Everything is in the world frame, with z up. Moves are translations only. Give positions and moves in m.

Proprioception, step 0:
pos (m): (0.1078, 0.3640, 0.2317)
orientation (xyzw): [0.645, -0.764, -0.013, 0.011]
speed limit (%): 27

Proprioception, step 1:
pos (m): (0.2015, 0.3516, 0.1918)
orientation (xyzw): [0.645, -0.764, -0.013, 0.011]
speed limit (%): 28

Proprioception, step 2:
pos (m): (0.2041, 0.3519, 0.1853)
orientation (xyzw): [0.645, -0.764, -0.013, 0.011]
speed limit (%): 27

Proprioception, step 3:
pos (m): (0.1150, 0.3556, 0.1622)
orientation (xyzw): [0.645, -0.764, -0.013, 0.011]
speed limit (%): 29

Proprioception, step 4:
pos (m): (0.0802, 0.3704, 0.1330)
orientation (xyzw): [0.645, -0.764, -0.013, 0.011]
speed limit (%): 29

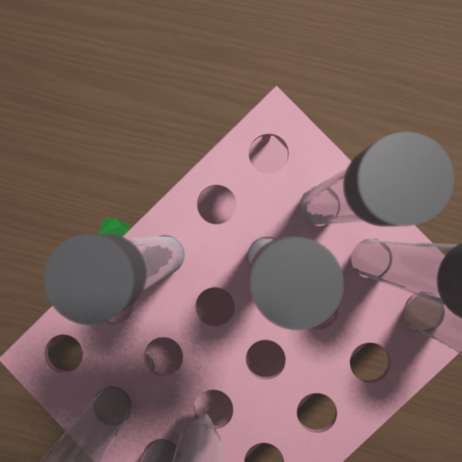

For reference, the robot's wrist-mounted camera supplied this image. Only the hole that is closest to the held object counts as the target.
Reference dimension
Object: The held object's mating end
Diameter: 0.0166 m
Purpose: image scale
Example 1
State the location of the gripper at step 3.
(0.1150, 0.3556, 0.1622)
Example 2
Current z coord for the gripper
0.1330 m
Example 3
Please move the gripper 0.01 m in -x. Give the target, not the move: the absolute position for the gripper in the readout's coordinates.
(0.0702, 0.3704, 0.1330)
